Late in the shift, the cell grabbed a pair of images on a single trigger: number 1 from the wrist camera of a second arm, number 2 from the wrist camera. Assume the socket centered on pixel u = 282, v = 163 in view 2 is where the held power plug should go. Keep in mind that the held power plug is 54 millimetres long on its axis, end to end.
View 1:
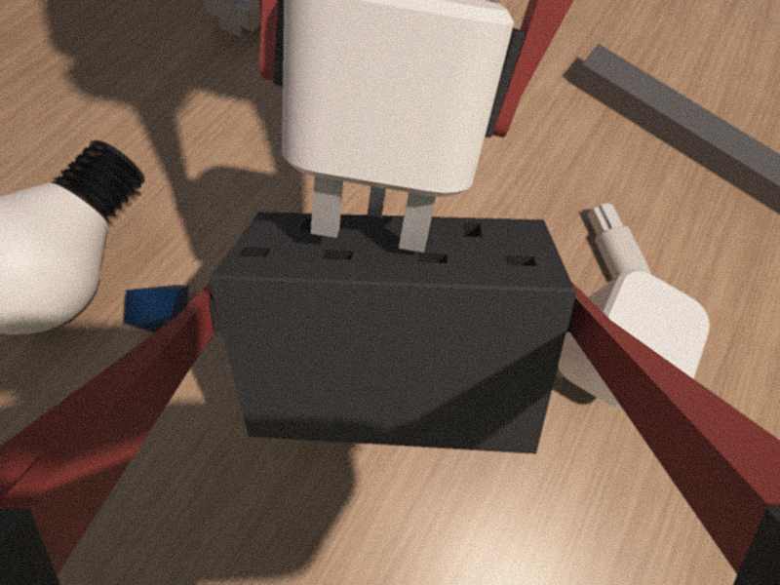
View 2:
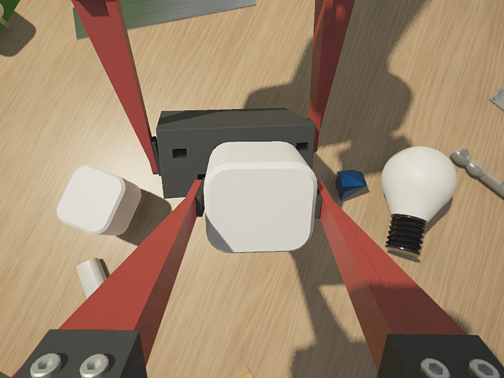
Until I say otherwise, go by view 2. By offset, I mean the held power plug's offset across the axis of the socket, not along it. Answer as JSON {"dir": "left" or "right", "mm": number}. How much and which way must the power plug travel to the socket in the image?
{"dir": "right", "mm": 19}
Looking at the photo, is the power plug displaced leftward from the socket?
Yes
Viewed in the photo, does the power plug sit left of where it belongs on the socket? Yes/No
Yes
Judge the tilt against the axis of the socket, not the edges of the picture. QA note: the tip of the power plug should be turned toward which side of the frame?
Left
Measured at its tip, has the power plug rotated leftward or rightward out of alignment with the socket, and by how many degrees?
Rightward, 8.7°
